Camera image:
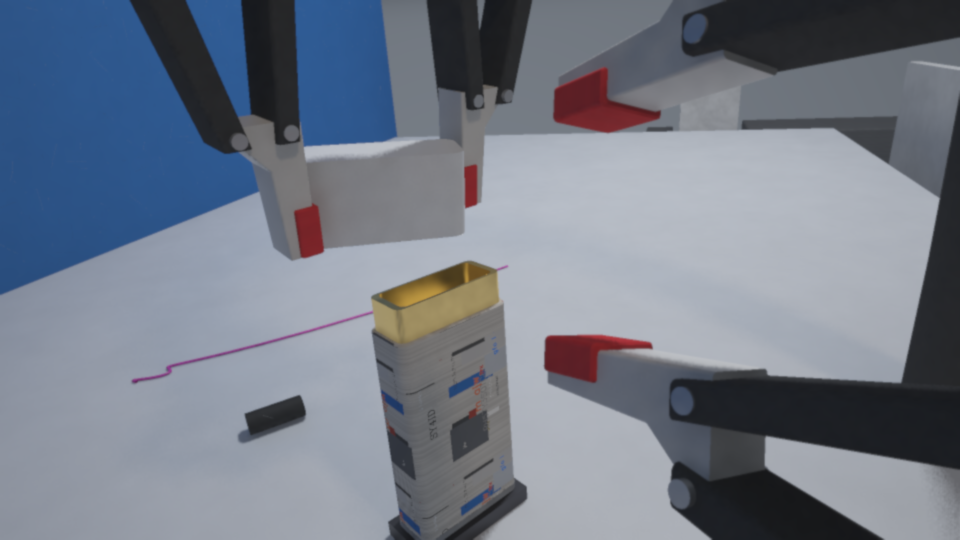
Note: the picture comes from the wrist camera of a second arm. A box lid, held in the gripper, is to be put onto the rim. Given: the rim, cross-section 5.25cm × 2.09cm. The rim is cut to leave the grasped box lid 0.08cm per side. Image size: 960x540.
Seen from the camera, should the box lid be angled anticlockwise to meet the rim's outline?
Yes
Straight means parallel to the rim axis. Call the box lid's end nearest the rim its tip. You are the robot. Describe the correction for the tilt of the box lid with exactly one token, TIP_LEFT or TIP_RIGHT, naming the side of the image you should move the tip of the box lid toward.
TIP_RIGHT
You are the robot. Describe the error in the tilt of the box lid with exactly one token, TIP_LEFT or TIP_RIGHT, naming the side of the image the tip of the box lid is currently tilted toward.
TIP_LEFT
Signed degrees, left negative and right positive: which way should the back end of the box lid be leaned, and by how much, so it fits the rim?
-3°
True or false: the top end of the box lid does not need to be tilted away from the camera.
False
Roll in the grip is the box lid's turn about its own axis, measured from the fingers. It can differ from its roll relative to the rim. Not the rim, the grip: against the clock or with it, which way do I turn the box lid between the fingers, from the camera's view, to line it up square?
against
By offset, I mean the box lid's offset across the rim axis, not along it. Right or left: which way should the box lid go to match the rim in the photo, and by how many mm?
Right, 17.4 mm
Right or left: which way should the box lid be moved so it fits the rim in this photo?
right
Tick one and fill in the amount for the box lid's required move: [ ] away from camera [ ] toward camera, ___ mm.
Away from camera, 11.2 mm
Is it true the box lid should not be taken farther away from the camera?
No
